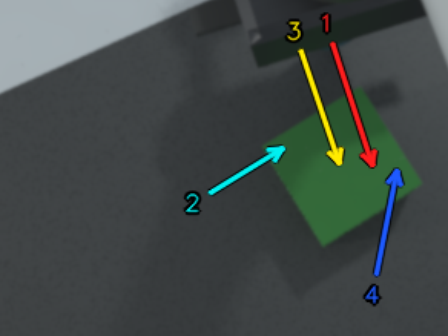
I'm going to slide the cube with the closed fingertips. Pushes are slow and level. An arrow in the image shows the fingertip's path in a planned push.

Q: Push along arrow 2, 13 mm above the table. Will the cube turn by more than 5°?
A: Yes
